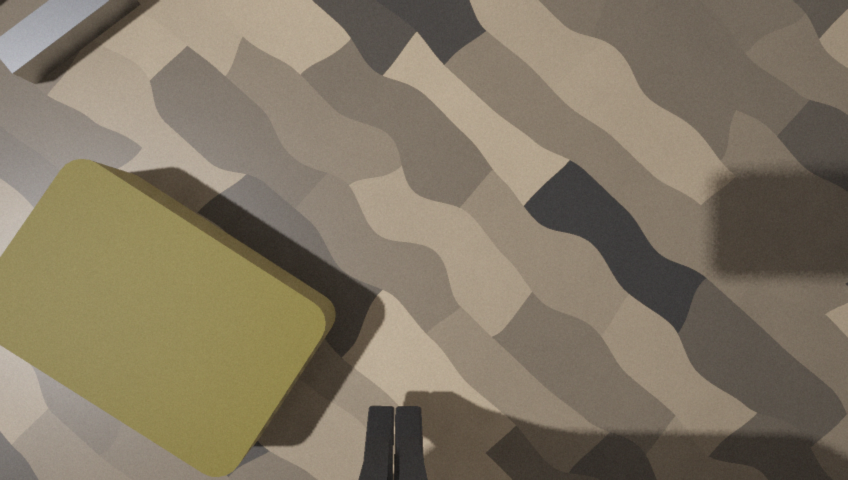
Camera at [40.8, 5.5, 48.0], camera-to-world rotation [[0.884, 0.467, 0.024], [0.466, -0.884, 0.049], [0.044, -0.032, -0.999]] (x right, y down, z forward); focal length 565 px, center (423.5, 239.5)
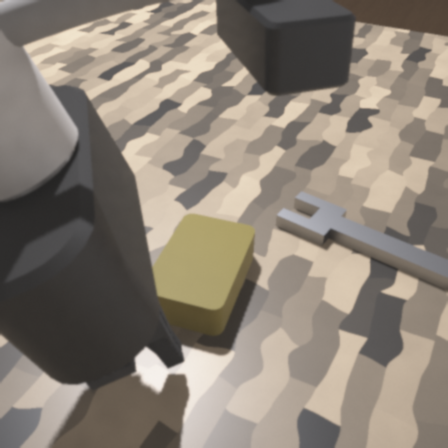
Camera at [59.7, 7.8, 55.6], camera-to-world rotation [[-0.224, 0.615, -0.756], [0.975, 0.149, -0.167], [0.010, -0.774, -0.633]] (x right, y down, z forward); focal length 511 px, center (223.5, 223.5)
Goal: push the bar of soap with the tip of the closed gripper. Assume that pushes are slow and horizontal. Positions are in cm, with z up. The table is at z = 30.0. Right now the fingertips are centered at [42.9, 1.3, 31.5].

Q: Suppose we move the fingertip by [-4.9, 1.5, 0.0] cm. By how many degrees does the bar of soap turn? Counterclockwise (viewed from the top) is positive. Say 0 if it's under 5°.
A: 17

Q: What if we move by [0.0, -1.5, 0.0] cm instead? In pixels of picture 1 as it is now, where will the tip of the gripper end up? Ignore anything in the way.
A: [369, 469]
